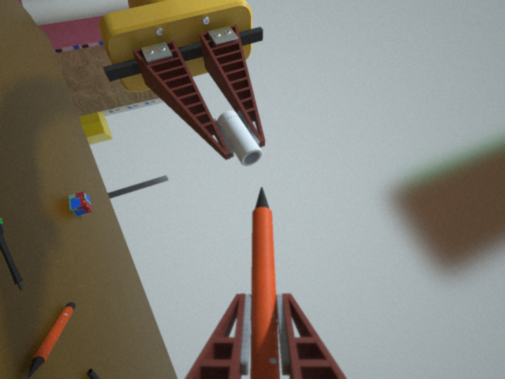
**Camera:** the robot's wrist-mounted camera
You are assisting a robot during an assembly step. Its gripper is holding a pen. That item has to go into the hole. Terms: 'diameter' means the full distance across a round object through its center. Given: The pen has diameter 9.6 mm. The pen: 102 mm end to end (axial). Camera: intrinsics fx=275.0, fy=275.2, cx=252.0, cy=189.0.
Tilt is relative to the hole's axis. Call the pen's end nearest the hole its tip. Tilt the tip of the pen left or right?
Left
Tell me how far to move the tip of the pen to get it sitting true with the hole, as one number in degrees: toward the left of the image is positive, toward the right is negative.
22°
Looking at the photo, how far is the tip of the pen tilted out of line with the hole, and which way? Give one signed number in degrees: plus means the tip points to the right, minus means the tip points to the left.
22°
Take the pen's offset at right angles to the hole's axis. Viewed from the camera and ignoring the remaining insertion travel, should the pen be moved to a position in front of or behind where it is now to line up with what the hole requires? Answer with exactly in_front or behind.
behind
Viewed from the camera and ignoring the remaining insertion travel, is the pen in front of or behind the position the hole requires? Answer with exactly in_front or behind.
in_front
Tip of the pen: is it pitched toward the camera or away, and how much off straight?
Away, 21°
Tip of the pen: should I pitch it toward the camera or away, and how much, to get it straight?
Toward, 21°
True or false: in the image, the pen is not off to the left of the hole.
False
